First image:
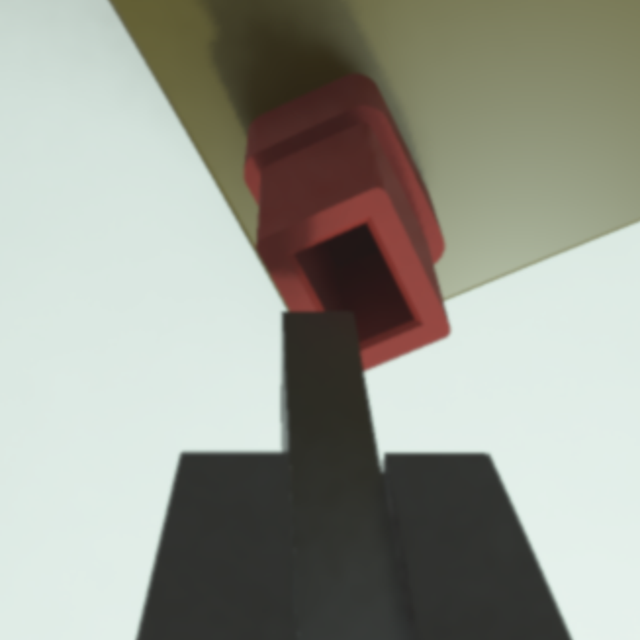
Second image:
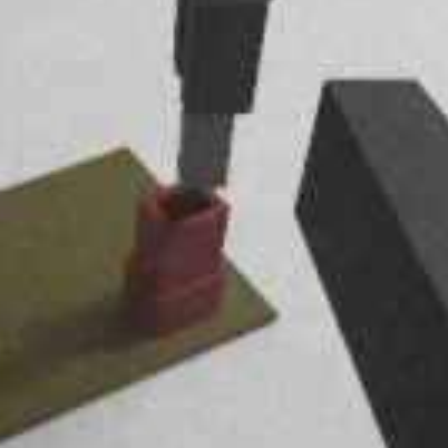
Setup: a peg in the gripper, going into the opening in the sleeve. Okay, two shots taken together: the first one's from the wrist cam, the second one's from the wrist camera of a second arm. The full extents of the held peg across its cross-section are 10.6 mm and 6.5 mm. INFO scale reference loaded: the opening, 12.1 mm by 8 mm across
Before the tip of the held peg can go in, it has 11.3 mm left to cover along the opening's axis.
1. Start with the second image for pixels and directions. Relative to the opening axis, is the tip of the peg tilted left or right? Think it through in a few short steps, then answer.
Tip at [201, 180]
10 mm back along its center line: [204, 147]
If it were straight, that would be at [206, 148]
The difference has a component of 1.8 px left
At about 4.5 px/mm, that's 1.8 / 4.5 = 0.4 mm
Its back end leans asin(0.4 / 10) = 2° that way, so its tip points right
Answer: right
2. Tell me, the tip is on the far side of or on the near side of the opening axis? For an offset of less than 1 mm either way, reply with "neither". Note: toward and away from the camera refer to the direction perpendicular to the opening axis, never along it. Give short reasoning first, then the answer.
The second image: tip at [201, 180], opening at [184, 202]
The first image: tip at [315, 361], opening at [355, 289]
Let g be the gap along the axis, d the offset away from the second image's camera, and s the offset to the right in the second image
s ≈ 3.1 mm
In the second image it looks 5.7 mm out along the axis: 0.73 g + 0.69 d - 0.01 s = 5.7
In the first image it looks -4.5 mm across the axis (right is positive): 0.93 d - 0.36 s = -4.5
Solving: g = 11.3 mm, d = -3.6 mm
Answer: near side
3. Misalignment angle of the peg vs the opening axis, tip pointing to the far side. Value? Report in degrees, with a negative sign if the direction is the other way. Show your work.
If it were straight, the peg would be seen about 48° from end-on
It's seen about 49° from end-on
Its back end leans 49 - 48 = 1° to the far side, so its tip points to the near side
Answer: -1
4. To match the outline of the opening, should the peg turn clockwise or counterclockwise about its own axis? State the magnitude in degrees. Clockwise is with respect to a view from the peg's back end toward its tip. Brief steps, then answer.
Across its tip, its midline runs from [178, 181] to [224, 179]
Matched to the opening, that would run from [181, 187] to [219, 173]
So it's rolled about 27° clockwise
Answer: counterclockwise, 27 degrees
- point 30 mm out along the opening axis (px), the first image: [374, 452]
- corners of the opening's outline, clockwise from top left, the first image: [293, 256], [366, 223], [415, 322], [345, 351]
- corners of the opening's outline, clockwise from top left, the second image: [154, 200], [195, 185], [214, 205], [172, 221]
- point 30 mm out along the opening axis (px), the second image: [197, 106]
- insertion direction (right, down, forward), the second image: [0.03, 0.75, 0.66]
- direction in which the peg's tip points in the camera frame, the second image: [0.06, 0.77, 0.64]
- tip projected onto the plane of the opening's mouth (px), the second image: [195, 214]
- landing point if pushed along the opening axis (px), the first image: [313, 308]
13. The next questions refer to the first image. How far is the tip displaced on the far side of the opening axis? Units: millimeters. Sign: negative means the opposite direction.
1.8
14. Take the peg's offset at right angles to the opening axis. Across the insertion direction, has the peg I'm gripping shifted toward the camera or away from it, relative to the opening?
It has shifted away from the camera.
